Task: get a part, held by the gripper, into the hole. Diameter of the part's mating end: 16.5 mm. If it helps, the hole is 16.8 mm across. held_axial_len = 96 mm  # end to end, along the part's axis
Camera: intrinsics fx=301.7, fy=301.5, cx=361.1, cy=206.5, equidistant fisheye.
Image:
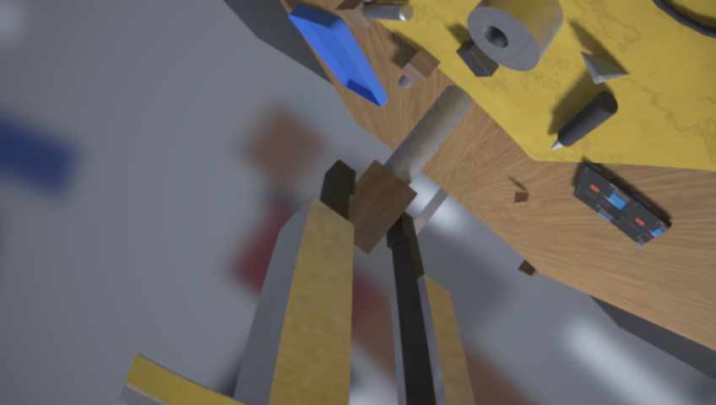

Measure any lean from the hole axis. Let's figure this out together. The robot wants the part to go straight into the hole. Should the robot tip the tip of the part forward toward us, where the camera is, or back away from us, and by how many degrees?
Back away from us, 2 degrees.

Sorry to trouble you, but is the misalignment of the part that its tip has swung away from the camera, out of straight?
No

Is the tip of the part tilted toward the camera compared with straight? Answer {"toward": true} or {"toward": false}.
{"toward": true}

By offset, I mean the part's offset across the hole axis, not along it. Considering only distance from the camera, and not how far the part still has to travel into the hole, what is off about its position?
It is too far from the camera

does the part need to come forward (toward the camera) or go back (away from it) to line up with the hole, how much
forward, 1.7 mm

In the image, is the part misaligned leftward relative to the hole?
No
